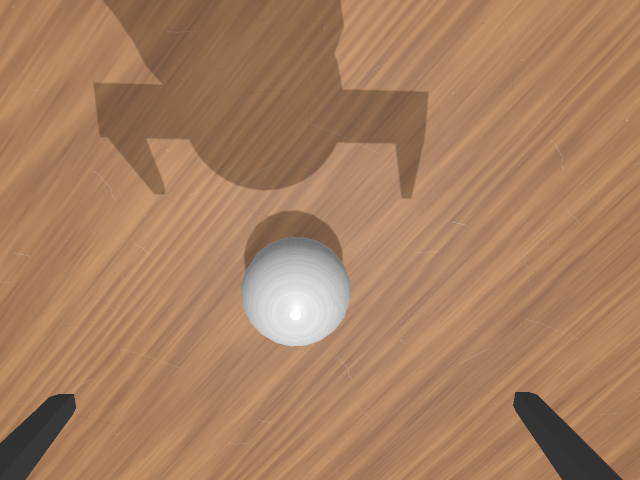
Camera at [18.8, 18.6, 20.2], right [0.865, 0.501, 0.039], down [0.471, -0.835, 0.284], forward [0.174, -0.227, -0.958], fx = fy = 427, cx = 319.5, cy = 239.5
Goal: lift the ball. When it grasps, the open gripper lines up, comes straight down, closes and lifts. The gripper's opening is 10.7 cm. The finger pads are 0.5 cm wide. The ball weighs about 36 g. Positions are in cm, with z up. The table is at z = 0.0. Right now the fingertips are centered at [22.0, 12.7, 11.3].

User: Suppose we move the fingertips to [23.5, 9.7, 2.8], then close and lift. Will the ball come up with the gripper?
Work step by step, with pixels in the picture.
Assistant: Open fingertips: [178, 341] and [413, 341]
Their height above the table: 2.8 cm
Way in: clear.
The fingers overlap it by 0.8 cm from their tips.
They only catch its edge, so the first finger pushes it aside.
Answer: No

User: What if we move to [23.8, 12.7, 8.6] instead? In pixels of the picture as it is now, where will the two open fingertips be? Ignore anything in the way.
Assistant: [176, 367] and [517, 366]

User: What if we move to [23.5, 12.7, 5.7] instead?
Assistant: [192, 320] and [476, 321]

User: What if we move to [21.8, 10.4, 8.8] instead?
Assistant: [83, 400] and [427, 398]
